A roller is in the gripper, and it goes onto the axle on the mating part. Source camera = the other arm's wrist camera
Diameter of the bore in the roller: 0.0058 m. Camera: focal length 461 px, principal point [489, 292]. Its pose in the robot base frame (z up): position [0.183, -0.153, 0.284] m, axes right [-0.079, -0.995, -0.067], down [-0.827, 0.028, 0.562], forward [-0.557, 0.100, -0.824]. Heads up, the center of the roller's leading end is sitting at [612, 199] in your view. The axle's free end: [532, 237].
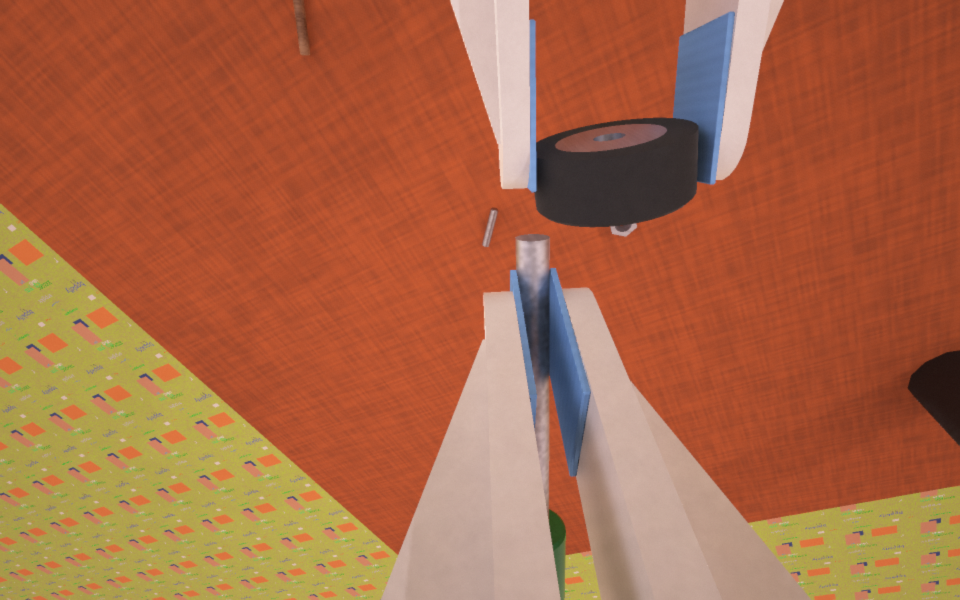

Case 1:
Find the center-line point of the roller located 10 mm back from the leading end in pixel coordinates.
[609, 147]
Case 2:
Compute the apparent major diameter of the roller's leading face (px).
161 px
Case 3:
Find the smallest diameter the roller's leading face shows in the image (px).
51 px
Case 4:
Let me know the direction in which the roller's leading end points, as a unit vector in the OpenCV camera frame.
[0.18, 0.87, 0.47]
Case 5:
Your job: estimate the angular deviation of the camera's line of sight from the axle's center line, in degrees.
77.9°
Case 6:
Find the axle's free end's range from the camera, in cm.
7.5 cm
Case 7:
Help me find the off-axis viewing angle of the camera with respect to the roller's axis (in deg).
71.2°
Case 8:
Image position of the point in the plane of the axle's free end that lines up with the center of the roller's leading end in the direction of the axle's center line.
[612, 215]
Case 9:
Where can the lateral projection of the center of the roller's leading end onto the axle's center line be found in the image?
[532, 217]
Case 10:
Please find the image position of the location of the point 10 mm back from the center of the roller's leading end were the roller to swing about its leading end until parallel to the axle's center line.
[615, 145]
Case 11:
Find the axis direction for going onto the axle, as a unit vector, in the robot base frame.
[-0.96, 0.02, 0.26]
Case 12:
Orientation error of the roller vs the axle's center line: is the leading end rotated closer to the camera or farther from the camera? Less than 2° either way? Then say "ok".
Farther
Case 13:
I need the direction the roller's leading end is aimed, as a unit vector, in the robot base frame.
[-0.99, -0.11, 0.09]
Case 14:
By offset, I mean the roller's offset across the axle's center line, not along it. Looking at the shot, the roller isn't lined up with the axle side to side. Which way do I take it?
Left
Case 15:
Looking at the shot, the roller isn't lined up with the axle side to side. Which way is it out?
Right
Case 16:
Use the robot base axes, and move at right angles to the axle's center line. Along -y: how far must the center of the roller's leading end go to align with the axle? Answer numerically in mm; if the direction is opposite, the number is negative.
-15.7
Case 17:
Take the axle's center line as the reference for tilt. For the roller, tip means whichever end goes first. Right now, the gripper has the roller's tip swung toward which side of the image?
Right
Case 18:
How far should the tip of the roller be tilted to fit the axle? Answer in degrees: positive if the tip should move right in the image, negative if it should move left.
-6.4°
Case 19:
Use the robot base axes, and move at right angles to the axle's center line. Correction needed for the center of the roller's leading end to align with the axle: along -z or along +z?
+z
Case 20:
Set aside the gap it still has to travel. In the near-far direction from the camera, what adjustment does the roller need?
Move it nearer the camera.
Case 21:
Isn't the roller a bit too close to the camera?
No
